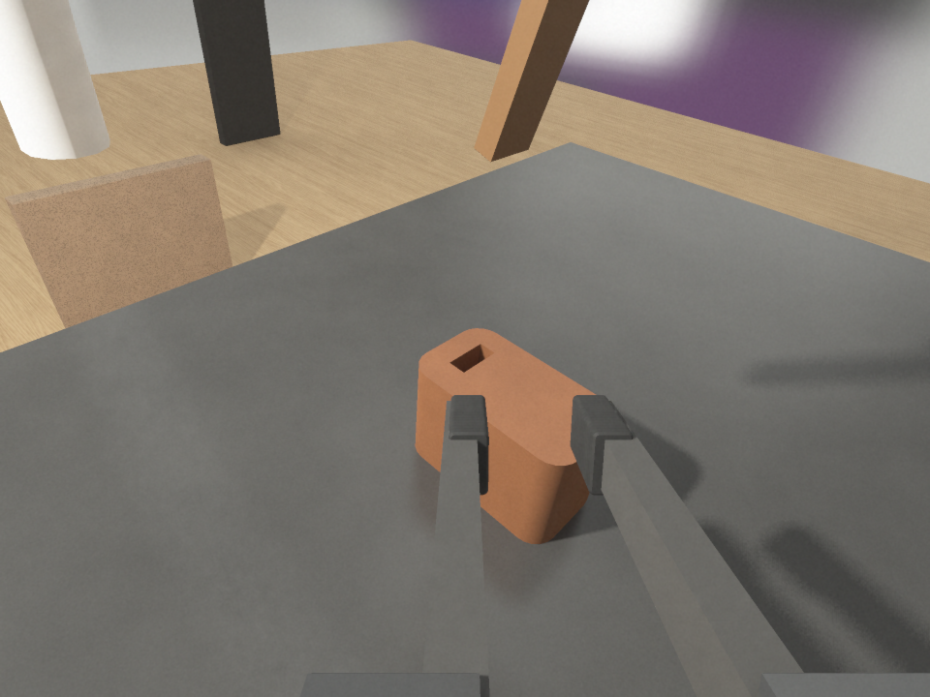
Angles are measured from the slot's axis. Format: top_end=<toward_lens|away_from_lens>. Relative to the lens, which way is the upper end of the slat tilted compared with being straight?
top_end=toward_lens

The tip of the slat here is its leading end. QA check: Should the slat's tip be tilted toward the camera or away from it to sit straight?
The tip should be tilted 11° toward the camera.

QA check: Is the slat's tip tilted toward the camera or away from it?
The tip is tilted 11° away from the camera.

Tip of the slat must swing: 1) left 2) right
2

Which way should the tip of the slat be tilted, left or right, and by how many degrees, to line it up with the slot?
Right, 12 degrees

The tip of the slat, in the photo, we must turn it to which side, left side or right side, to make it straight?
right

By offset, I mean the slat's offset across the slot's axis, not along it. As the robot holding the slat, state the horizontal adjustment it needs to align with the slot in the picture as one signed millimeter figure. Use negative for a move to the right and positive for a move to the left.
+0.9 mm

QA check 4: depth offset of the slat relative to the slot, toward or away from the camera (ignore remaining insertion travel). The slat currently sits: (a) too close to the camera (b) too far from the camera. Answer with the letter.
b

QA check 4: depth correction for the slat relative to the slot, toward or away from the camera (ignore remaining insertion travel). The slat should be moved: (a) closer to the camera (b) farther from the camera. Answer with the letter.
a

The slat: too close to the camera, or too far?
Too far
